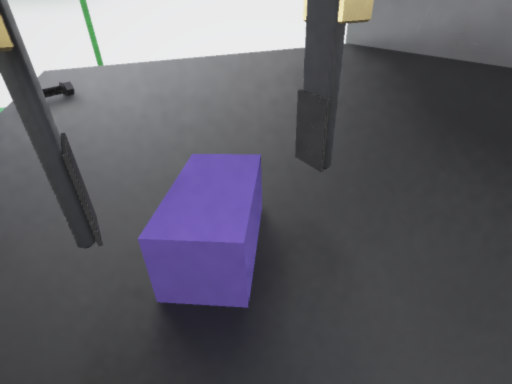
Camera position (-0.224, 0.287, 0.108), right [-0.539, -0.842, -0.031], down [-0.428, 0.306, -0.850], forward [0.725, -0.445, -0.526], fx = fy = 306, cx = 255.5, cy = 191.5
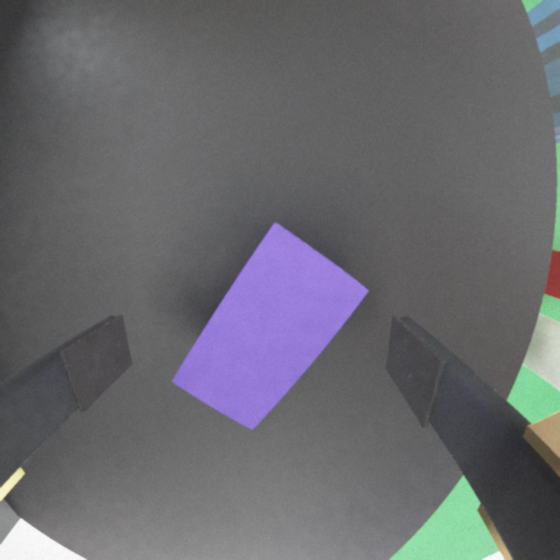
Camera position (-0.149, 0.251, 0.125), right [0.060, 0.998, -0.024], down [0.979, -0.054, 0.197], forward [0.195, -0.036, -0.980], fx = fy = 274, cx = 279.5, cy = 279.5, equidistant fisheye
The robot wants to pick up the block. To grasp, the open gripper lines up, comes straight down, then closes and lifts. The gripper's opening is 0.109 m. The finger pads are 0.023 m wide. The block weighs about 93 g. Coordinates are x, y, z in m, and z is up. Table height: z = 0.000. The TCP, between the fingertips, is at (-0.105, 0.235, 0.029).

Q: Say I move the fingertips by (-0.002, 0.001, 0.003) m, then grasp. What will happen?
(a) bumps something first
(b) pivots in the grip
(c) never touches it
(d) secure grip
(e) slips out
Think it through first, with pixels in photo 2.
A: Open fingertips: (125, 339) and (394, 341)
Their height above the table: 0.032 m
Way in: clear.
The fingers overlap it by 0.003 m from their tips.
Width at the pads: 0.062 m
Once gripped, the pads press on it about 5° from head-on.
Weight: about 93 g
Center of mass: (264, 325), 0.004 m horizontally from the middle of where it's gripped
The pads can hold that.
Answer: d
